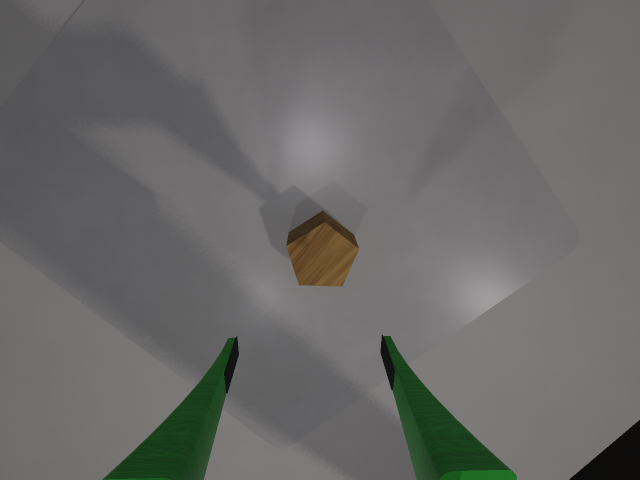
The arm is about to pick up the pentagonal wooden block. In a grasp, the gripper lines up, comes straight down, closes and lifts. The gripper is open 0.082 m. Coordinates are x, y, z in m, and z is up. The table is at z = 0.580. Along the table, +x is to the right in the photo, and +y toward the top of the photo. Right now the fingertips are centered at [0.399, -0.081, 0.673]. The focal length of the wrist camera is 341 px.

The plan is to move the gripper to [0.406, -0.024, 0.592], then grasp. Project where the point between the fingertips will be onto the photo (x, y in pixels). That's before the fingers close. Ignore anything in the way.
[318, 211]

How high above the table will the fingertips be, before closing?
0.012 m

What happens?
A finger catches its edge, and pushes it aside.

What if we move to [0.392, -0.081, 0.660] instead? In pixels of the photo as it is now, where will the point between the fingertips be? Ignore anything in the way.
[298, 330]

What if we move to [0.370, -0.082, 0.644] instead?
[265, 317]
